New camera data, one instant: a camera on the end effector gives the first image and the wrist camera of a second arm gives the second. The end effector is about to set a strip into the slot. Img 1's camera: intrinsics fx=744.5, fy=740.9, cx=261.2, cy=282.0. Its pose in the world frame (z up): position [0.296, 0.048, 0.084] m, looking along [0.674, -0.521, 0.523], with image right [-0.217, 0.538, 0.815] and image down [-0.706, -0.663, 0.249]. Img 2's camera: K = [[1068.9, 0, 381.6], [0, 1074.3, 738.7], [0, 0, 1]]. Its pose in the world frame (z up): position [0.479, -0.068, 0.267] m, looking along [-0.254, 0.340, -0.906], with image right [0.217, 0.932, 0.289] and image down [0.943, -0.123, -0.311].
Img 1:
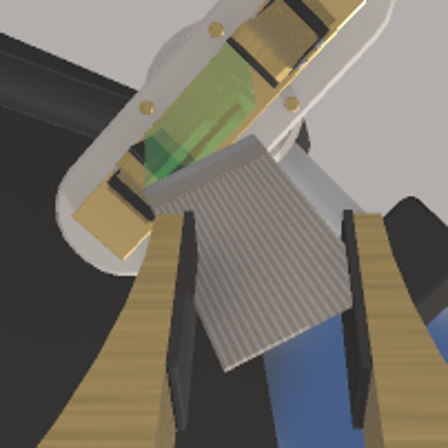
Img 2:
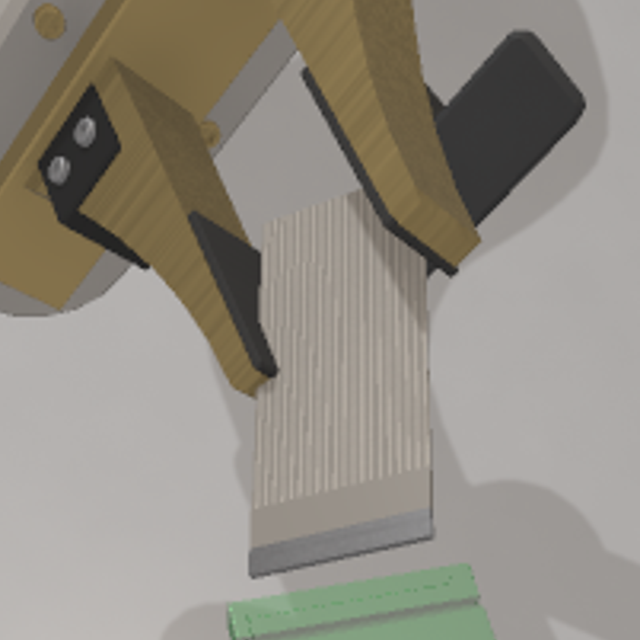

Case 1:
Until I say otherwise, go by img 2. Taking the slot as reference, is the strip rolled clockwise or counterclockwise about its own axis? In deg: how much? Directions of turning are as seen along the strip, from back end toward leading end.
Clockwise, 29 deg
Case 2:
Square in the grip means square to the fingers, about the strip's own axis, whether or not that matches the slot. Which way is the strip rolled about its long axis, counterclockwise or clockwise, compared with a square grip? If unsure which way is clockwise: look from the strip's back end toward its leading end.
Counterclockwise
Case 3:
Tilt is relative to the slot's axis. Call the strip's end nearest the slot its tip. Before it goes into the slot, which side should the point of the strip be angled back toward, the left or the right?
It should be angled back toward the right.
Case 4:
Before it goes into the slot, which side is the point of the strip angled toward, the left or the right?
It's angled toward the left.
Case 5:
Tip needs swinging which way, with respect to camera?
Toward the camera.
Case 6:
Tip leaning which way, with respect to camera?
Away from the camera.
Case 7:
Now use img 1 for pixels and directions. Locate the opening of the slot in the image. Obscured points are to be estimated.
x=198, y=148
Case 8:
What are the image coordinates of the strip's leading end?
x=199, y=162
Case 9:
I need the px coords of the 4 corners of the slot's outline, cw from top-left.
x=235, y=103, x=240, y=107, x=164, y=190, x=158, y=186
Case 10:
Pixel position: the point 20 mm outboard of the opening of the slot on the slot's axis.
x=201, y=202
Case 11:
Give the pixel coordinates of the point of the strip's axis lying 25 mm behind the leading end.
x=233, y=218
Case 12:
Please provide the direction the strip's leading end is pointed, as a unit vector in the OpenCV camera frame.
[-0.32, -0.54, 0.78]
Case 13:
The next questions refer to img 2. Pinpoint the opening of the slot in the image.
x=349, y=596
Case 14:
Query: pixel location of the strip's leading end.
x=338, y=558
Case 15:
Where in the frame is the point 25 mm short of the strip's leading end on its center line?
x=339, y=395
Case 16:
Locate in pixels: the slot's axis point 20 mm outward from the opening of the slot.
x=312, y=470
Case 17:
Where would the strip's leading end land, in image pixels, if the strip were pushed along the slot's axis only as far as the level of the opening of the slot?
x=349, y=596
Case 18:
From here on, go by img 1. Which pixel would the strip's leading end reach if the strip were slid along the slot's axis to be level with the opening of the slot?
x=198, y=148
